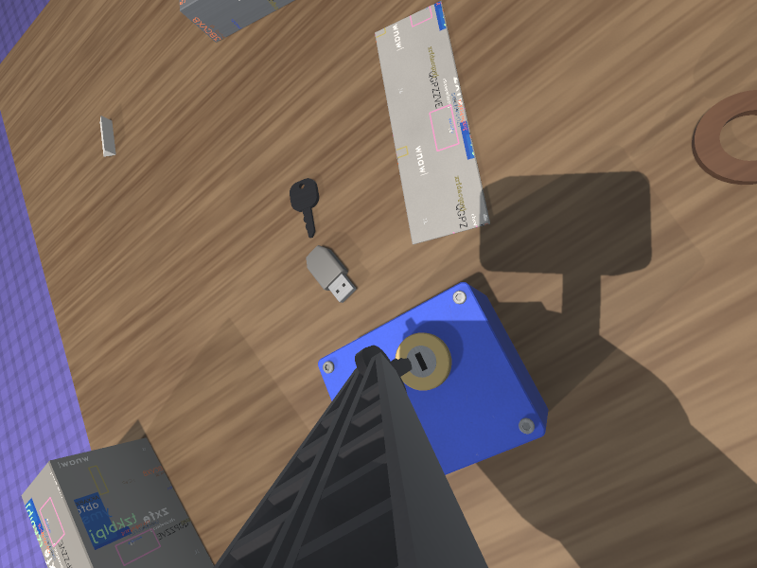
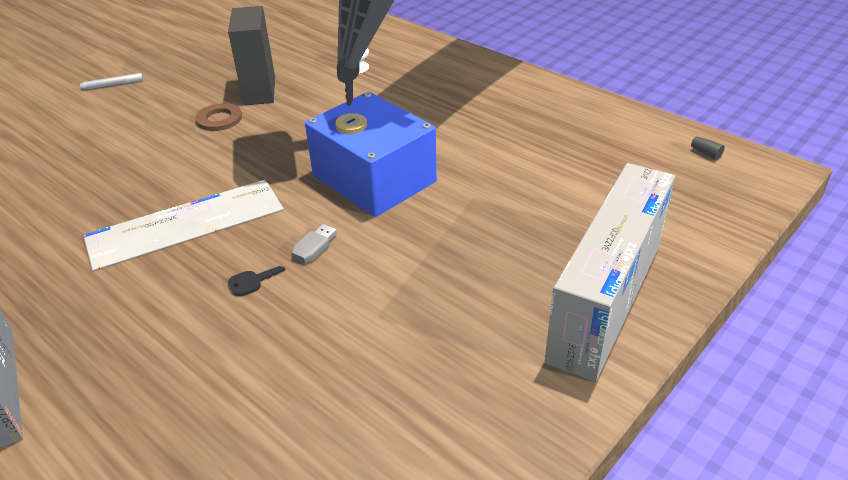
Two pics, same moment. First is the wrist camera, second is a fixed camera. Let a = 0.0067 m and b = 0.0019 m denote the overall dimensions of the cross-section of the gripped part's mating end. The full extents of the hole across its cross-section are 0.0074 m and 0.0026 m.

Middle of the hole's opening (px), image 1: (421, 361)
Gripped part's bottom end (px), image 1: (407, 361)
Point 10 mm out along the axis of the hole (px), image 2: (349, 109)

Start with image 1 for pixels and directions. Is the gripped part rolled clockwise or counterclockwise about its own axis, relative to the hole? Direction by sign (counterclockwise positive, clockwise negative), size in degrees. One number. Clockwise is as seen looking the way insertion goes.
6

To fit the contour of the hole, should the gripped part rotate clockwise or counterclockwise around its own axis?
Clockwise
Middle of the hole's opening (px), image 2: (350, 121)
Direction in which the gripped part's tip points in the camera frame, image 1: [0.35, 0.02, 0.94]
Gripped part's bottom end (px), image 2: (348, 105)
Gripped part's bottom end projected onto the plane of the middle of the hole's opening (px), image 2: (350, 121)
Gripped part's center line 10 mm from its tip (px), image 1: (399, 365)
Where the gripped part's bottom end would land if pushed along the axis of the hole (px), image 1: (418, 359)

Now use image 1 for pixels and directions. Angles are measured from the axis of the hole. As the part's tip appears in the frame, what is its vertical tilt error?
Tip tilted up
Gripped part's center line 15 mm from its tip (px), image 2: (348, 86)
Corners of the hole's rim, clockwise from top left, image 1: (414, 354), (420, 351), (427, 368), (422, 371)
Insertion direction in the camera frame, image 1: [0.39, 0.12, 0.91]
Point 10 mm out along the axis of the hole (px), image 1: (413, 362)
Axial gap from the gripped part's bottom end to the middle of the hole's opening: 14.0 mm

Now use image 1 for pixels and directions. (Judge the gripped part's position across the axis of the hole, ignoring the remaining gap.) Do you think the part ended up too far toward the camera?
No
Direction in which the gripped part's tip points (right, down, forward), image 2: [-0.05, 0.81, 0.59]
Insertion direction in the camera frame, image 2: [0.03, 0.76, 0.65]
